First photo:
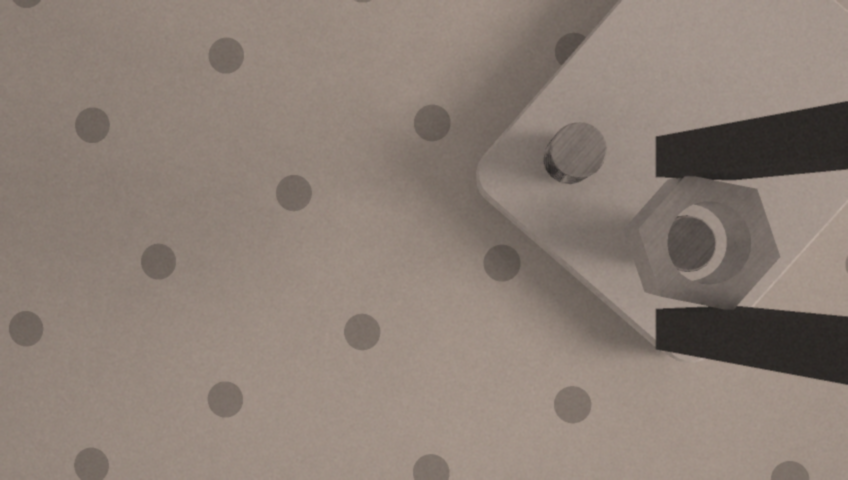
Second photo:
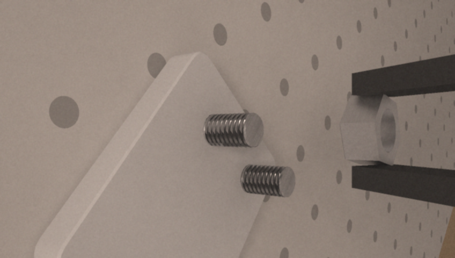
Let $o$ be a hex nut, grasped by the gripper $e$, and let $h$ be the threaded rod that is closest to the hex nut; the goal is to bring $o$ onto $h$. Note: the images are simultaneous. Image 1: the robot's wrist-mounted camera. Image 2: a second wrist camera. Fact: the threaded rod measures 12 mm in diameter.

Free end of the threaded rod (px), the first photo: (688, 243)
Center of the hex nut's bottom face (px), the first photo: (688, 242)
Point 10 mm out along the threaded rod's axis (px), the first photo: (703, 243)
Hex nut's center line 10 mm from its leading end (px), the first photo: (708, 242)
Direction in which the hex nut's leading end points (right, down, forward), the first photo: [0.02, -0.01, 1.00]
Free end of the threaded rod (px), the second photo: (254, 130)
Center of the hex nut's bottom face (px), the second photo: (354, 130)
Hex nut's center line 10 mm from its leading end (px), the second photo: (387, 130)
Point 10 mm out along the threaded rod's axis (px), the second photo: (280, 130)
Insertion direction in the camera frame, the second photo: [-0.79, 0.00, 0.62]
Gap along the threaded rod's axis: 31.0 mm
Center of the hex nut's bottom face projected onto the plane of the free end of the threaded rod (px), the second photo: (268, 130)
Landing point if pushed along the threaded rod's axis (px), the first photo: (645, 242)
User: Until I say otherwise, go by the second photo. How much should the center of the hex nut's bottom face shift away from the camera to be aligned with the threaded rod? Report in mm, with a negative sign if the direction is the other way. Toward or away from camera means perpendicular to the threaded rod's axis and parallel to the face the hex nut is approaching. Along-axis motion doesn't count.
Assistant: -8.7
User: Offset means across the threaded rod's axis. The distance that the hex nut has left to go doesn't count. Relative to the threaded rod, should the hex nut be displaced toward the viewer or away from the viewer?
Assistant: Toward the viewer
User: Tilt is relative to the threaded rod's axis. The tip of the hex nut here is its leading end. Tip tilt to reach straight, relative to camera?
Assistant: 2° toward the camera.
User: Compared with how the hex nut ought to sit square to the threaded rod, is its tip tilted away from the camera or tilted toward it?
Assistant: Away from the camera
